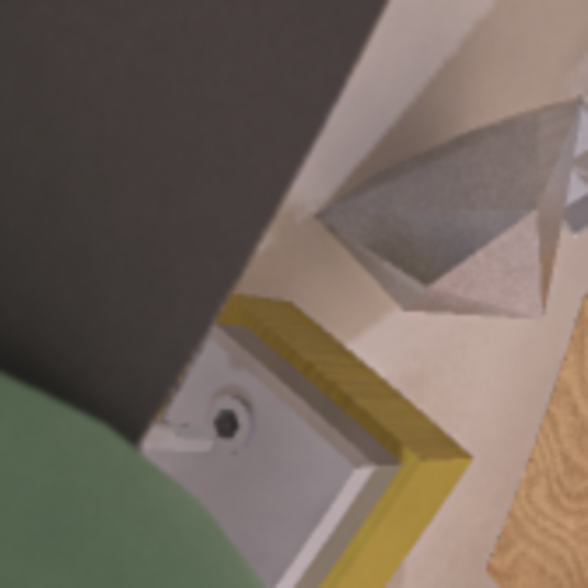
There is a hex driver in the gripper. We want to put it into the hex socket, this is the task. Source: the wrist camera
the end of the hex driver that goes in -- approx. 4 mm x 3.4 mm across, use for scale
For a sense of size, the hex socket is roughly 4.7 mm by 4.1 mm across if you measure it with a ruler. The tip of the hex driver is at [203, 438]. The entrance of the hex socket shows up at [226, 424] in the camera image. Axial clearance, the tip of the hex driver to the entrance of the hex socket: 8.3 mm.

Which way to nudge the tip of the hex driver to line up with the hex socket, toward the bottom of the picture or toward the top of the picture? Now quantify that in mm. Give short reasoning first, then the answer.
Tip at [203, 438], hex socket at [226, 424]
Gap along the axis ≈ 8.3 mm
Pushed straight in, it lands at [236, 438]
Its miss has a component of 13.9 px toward the bottom of the picture
Scale that way ≈ 7.22 px/mm
Offset = 13.9 / 7.22 = 1.9 mm
So: 1.9 mm up

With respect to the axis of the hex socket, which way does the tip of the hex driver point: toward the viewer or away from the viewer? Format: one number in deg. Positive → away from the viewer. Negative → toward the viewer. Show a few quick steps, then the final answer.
Tip at [203, 438]
10 mm back along its center line: [163, 435]
If it were straight, that would be at [160, 439]
The difference has a component of 2.4 px toward the viewer
At about 6.13 px/mm, that's 2.4 / 6.13 = 0.4 mm
Its rear end leans asin(0.4 / 10) = 2° that way, so its tip points away from the viewer
So: 2

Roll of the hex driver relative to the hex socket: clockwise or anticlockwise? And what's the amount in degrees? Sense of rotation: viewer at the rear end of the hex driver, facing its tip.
Unclear from this view: probably between 6° clockwise and 30° anticlockwise. I'd look again from closer, or from another side.
